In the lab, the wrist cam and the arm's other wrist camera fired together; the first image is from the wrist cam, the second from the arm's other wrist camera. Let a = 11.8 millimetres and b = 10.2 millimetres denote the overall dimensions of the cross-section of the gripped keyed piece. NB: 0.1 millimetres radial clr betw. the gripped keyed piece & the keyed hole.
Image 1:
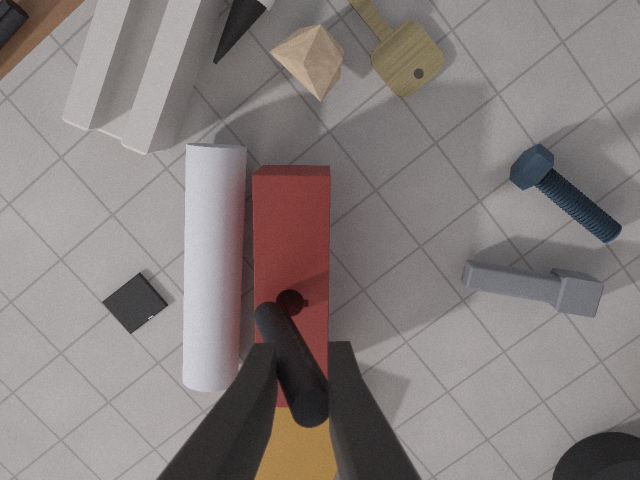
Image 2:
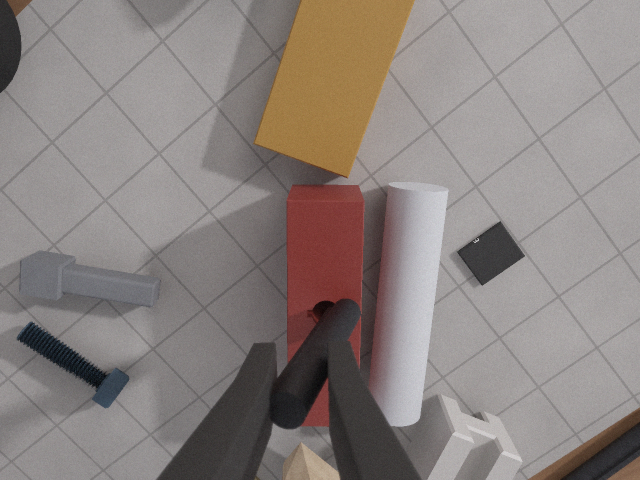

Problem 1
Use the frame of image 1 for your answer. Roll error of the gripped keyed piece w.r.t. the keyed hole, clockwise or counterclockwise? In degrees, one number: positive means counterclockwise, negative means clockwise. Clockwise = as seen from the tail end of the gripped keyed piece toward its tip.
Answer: +2
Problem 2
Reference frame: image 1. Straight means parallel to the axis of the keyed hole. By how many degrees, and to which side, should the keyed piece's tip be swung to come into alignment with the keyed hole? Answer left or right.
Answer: 14 degrees, right
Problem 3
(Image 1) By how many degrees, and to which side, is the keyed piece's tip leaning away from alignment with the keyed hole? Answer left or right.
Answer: 14 degrees, left
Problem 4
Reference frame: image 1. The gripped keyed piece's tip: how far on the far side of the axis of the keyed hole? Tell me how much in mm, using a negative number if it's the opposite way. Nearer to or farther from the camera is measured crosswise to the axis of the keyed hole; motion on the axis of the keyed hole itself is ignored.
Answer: +4
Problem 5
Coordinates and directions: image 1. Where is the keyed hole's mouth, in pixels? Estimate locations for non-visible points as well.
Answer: (289, 303)
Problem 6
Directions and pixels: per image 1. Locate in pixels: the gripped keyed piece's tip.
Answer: (268, 314)
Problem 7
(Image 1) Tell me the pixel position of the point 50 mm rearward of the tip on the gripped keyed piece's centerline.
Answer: (296, 376)
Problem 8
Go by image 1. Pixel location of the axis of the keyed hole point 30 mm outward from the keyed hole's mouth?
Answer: (283, 334)
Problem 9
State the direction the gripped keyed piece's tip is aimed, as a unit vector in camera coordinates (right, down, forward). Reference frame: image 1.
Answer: [-0.24, -0.22, 0.95]
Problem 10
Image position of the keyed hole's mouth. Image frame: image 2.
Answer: (325, 314)
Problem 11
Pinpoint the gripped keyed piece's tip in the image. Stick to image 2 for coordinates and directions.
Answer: (346, 311)
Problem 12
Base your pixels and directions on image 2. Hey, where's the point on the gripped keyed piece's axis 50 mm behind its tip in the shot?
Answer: (306, 376)
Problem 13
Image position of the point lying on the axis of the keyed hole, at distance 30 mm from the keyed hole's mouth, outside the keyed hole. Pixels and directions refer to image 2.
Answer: (326, 349)
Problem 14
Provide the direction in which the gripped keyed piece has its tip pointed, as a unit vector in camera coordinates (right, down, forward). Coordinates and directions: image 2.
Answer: [0.26, -0.24, 0.93]
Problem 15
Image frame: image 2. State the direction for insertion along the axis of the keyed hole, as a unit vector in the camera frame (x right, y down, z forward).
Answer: [0.01, -0.25, 0.97]
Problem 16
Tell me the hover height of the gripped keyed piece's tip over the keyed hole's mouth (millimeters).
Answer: 5 mm
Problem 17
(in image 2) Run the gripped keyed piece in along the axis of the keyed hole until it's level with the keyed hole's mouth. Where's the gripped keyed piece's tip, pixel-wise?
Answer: (346, 306)
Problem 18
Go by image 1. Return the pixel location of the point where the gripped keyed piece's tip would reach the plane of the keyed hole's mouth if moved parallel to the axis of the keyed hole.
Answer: (269, 310)
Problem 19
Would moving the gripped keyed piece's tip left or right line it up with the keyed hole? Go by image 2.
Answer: left
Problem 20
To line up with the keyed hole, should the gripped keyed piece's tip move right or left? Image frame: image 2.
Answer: left
